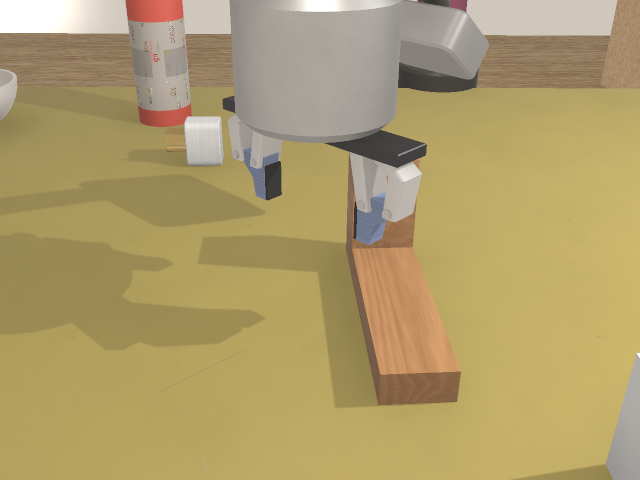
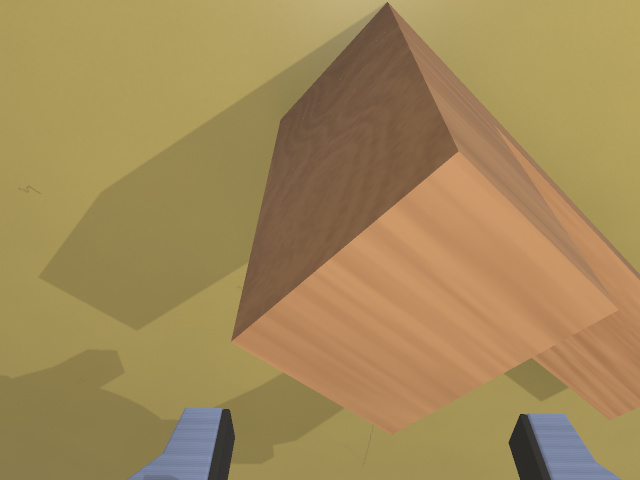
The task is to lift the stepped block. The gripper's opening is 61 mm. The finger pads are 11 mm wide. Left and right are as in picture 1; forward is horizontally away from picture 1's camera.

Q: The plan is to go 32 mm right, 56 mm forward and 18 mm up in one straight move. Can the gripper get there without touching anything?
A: No.
